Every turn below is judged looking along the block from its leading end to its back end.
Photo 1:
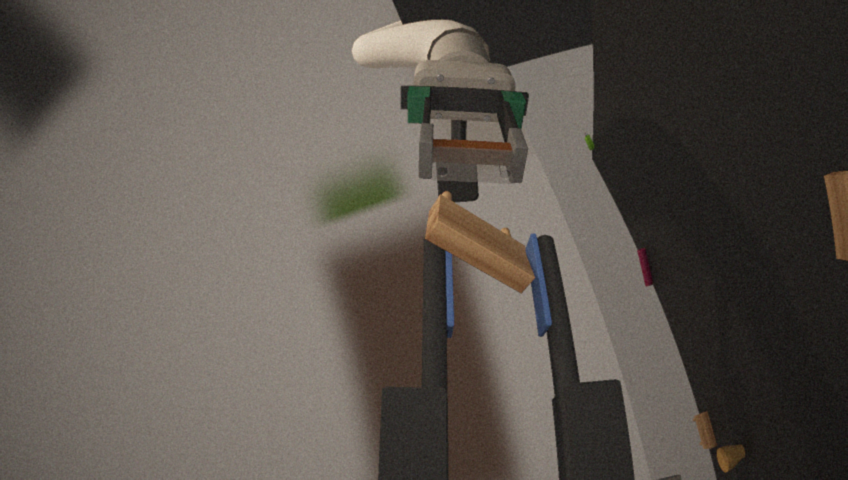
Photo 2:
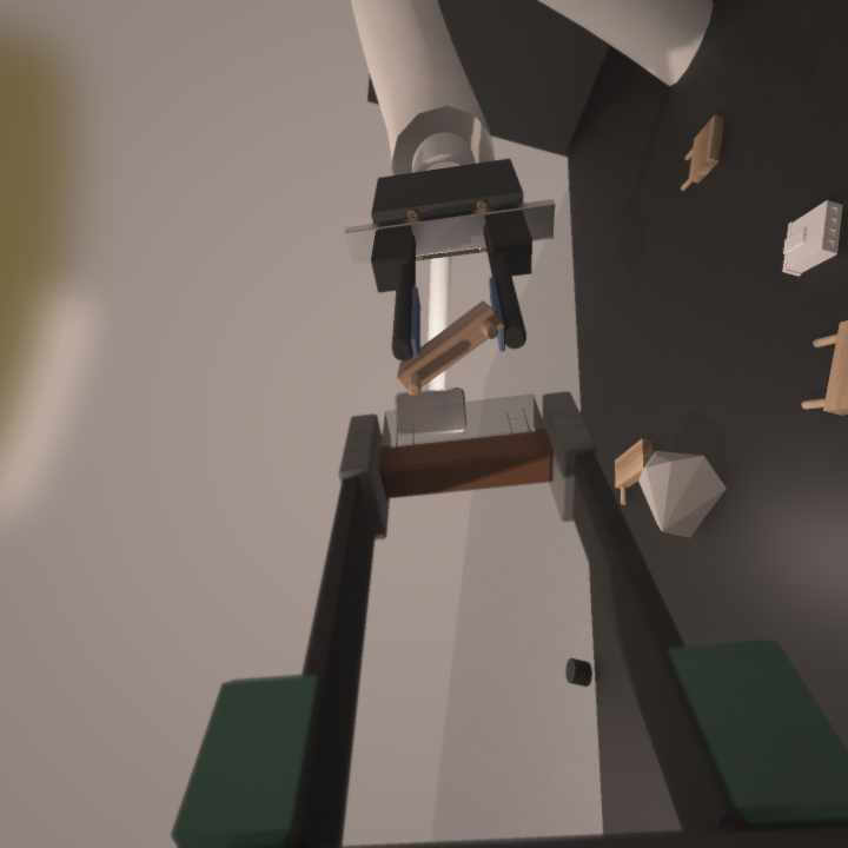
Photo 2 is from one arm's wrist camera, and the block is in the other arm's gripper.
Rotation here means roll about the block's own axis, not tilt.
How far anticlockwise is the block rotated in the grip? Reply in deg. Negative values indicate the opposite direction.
30.1
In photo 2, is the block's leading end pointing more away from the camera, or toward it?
Toward
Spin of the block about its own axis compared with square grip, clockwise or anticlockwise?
Anticlockwise
